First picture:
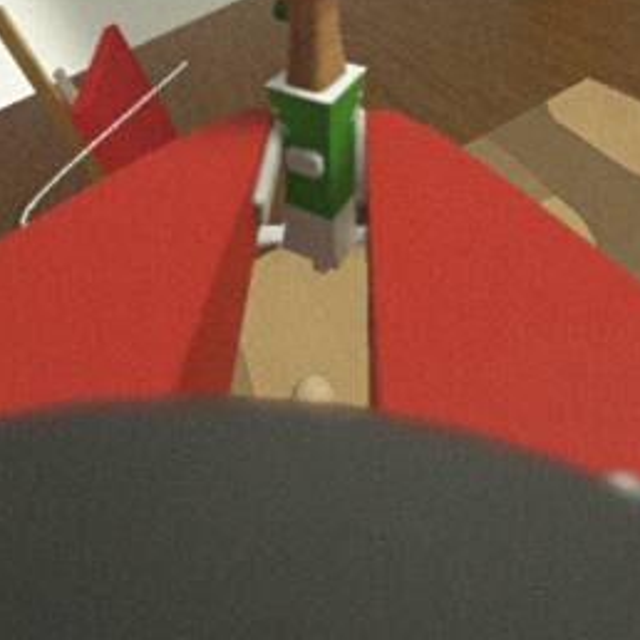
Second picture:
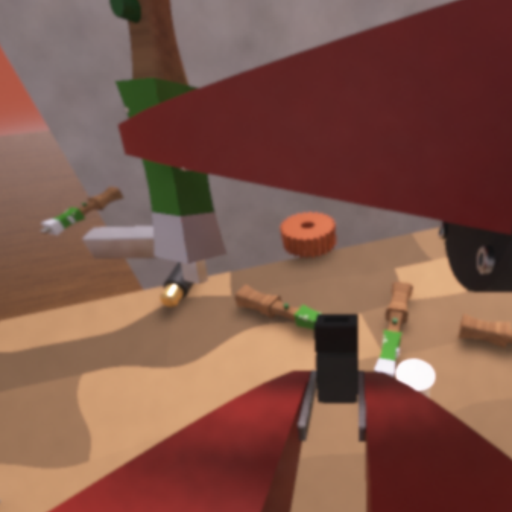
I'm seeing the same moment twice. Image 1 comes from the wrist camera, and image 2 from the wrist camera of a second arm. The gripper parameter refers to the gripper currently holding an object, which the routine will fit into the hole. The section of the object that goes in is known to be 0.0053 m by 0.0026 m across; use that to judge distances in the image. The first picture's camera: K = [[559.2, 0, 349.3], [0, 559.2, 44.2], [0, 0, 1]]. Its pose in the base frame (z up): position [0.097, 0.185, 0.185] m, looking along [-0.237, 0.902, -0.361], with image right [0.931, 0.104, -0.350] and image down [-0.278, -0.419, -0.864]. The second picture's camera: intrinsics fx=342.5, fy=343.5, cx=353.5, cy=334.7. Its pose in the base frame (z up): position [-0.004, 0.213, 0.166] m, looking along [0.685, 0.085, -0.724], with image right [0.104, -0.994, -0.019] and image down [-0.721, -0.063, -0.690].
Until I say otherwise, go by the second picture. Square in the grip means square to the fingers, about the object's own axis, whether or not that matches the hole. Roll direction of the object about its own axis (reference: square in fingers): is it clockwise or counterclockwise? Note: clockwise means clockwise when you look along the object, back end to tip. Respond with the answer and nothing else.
Clockwise
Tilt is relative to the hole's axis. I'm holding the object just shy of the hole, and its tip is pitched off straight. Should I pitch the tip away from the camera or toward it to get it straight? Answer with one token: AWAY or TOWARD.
TOWARD
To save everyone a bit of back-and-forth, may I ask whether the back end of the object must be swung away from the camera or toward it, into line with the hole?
Away
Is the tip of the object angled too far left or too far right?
Too far left
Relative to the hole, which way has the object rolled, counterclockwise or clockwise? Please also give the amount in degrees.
Clockwise, 27.1°
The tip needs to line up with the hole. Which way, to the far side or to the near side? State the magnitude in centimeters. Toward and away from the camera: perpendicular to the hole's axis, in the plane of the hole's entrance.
Near side, 0.92 cm
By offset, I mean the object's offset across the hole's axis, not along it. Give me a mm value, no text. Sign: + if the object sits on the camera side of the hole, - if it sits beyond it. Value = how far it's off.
-9.2
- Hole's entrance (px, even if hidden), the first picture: (313, 512)
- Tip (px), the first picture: (326, 262)
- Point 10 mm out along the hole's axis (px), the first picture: (311, 466)
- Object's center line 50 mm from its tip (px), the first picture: (313, 8)
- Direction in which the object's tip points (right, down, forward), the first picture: [0.02, 0.90, 0.44]
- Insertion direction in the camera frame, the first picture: [-0.01, 0.91, 0.41]
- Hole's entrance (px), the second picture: (337, 319)
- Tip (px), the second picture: (196, 280)
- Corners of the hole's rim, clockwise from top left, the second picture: (325, 316), (349, 316), (348, 322), (324, 321)
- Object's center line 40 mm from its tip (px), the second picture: (160, 77)
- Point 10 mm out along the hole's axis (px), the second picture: (336, 280)
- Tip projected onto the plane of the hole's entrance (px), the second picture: (203, 318)
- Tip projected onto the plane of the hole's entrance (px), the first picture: (326, 301)
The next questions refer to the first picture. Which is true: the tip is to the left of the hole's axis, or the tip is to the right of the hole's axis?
Right
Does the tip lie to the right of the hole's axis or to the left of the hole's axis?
Right
